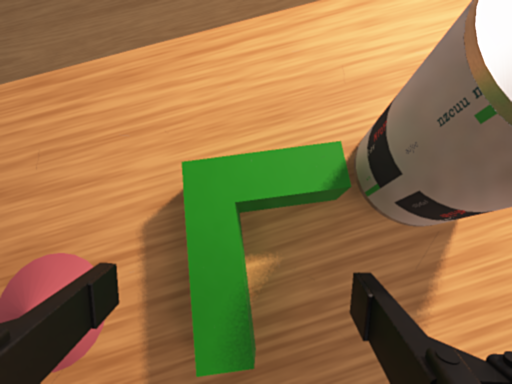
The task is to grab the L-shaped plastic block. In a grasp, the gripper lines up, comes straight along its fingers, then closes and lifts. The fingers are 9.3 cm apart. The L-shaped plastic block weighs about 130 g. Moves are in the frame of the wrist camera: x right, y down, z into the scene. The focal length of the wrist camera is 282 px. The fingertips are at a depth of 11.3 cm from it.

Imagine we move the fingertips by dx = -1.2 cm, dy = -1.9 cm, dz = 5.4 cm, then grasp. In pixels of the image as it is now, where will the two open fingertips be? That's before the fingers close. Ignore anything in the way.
(142, 221) and (299, 227)

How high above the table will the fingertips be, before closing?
1.1 cm

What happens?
It's held firmly, and lifts cleanly.
